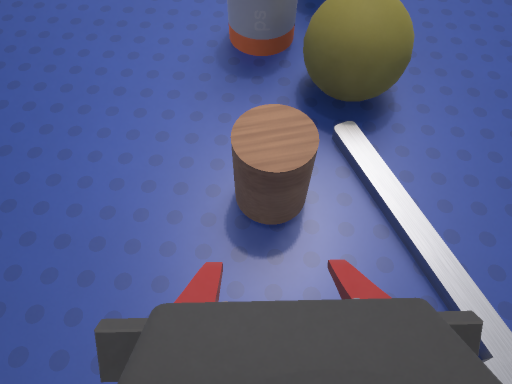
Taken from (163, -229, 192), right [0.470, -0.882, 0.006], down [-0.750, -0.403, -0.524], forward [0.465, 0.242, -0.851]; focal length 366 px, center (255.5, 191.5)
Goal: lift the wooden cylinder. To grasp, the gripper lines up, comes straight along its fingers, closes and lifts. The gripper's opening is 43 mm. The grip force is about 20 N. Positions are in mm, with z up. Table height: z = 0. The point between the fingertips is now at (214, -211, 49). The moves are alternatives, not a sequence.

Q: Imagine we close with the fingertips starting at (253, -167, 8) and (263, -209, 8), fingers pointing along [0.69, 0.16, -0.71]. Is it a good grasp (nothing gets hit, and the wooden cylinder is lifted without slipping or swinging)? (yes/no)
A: no

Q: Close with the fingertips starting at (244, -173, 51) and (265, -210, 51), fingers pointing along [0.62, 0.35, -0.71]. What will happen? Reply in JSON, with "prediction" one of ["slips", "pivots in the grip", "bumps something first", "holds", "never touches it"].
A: {"prediction": "slips"}

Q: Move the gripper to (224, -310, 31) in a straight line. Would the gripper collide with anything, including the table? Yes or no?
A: No

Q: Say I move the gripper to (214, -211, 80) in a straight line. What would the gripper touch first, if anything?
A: Nothing

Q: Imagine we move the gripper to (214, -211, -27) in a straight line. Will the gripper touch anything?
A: Yes.

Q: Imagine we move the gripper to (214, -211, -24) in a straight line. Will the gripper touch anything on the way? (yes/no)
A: yes
